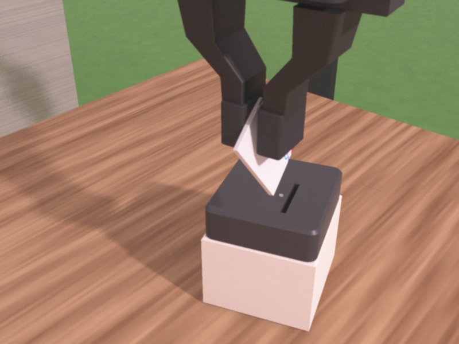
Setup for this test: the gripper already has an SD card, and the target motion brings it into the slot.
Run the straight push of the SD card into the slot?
Not yet. Tilt the SD card's rear end 24.5° to the right and 24.5° away from the viewer, pivoting on its lower end. Turn it 11.0° anticlockwise, as seen from its rear end. Move the SD card 4.1 mm to the right and 16.7 mm away from the viewer. Then slide it straight in.
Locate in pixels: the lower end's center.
(282, 170)
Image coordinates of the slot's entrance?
(290, 197)
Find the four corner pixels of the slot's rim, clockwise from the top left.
(294, 183), (299, 184), (285, 213), (279, 211)
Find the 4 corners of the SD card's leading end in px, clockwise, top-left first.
(290, 145), (294, 145), (273, 195), (269, 195)
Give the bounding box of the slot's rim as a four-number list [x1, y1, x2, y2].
[279, 183, 299, 213]
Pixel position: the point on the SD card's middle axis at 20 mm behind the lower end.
(261, 141)
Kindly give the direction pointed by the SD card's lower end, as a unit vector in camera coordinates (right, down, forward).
[0.46, 0.53, 0.71]
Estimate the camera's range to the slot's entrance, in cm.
25.3 cm
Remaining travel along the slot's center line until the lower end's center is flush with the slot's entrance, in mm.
24.5 mm
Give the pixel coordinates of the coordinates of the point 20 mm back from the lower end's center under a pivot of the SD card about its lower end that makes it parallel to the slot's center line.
(284, 125)
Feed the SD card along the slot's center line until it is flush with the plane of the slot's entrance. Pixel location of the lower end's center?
(279, 218)
